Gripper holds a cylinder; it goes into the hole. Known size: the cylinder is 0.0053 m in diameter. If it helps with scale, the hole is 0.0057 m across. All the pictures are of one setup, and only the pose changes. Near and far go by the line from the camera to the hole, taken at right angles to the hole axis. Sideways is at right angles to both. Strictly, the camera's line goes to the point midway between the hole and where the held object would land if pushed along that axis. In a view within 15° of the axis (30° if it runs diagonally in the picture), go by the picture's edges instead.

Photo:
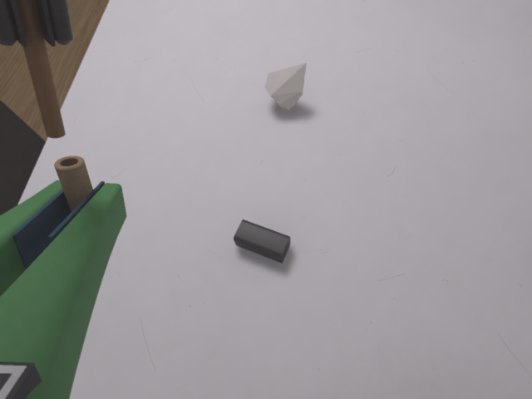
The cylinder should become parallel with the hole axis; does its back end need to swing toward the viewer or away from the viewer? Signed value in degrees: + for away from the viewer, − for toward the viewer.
+4
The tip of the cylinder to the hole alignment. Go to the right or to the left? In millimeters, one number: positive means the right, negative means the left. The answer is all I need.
+1
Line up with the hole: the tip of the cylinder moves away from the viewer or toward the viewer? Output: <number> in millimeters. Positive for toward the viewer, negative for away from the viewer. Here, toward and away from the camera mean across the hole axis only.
-3
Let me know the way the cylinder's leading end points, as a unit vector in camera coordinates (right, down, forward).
[-0.17, 0.78, 0.60]
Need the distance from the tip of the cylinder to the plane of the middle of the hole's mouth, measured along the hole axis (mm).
12 mm

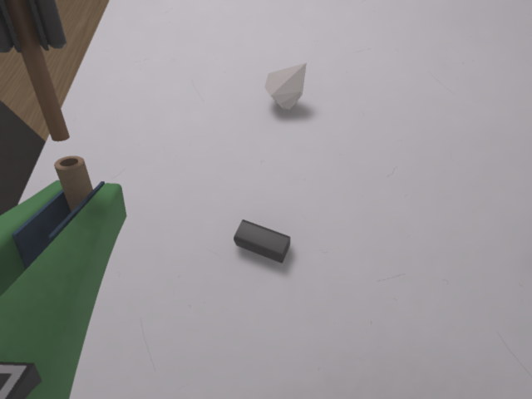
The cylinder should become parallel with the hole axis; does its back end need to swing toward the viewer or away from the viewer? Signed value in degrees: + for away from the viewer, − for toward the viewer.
0
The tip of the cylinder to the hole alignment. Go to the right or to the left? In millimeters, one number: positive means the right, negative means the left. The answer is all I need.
0
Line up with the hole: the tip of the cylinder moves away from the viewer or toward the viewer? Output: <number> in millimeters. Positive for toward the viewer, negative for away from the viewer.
0
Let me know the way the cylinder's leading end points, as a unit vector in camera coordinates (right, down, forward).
[-0.07, 0.80, 0.60]
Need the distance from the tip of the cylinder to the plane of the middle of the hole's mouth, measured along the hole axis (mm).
9 mm

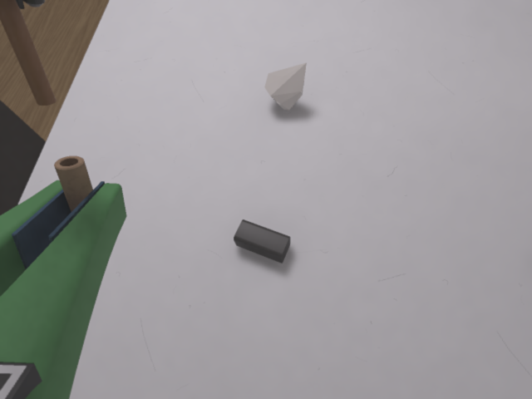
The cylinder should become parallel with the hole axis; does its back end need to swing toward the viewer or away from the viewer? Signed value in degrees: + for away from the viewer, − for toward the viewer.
+3
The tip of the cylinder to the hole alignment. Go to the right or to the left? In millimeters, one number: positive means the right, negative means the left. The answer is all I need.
+1
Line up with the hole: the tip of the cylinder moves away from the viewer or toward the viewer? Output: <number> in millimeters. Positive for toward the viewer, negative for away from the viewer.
+1
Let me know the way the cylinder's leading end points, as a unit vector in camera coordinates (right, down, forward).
[-0.05, 0.75, 0.66]
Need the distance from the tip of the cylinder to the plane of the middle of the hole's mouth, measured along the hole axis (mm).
21 mm
